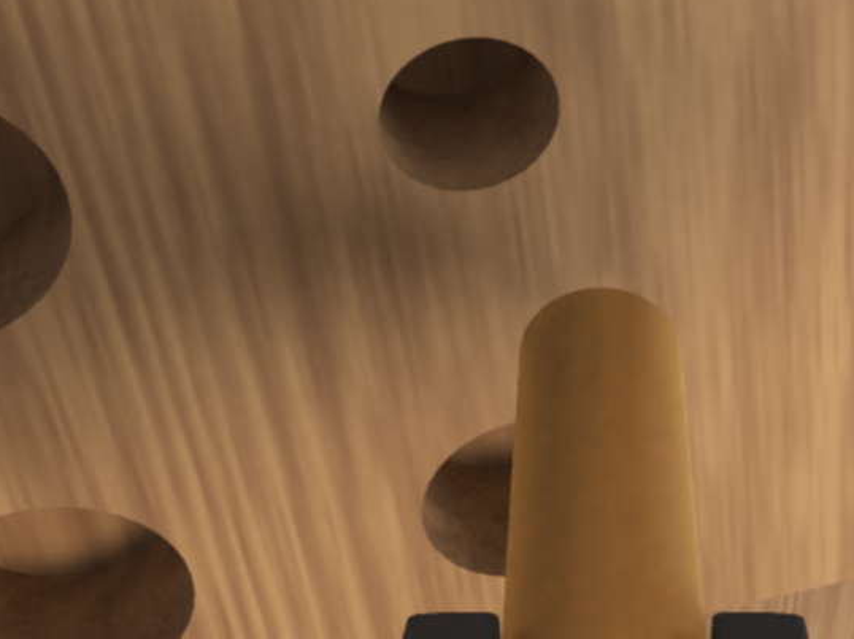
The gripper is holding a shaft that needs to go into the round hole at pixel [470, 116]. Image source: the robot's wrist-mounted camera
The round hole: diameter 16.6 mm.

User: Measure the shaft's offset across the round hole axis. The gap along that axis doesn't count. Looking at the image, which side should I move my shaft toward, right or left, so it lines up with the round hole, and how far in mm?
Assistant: Left, 6 mm
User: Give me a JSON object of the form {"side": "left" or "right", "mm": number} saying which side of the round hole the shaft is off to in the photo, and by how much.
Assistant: {"side": "right", "mm": 6}
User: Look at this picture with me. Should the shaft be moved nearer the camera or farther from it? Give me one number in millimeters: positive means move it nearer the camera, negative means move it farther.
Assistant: +21 mm
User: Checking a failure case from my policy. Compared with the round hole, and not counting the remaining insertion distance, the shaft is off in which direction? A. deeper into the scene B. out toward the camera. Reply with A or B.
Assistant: A
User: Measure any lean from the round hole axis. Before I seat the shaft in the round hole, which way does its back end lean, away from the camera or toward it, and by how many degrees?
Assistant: Toward the camera, by 7.6 degrees.
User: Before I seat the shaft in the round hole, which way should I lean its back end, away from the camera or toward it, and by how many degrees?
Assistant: Away from the camera, by 7.6 degrees.
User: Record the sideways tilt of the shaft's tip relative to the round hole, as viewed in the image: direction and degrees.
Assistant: Right, 10.3°
